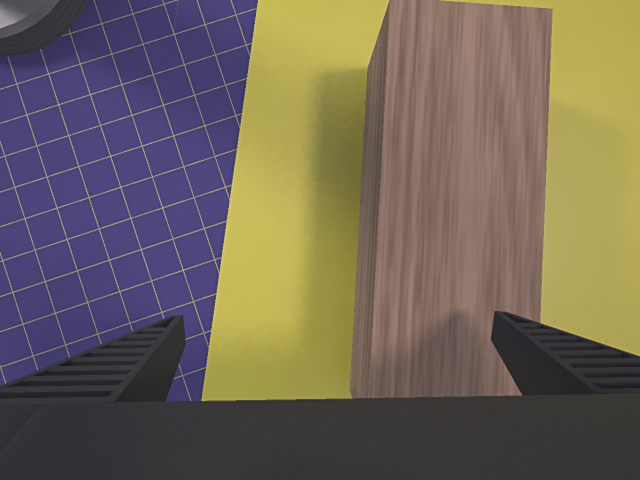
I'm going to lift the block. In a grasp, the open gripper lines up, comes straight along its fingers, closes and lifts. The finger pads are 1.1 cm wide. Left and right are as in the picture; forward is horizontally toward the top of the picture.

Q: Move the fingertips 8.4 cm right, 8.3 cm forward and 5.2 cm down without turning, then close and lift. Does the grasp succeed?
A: No

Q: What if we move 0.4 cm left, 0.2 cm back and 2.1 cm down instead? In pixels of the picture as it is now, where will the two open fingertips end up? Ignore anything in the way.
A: [188, 325] and [461, 321]

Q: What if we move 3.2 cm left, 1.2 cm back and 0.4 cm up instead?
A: [80, 369] and [401, 364]

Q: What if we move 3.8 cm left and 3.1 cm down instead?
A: [107, 317] and [368, 314]
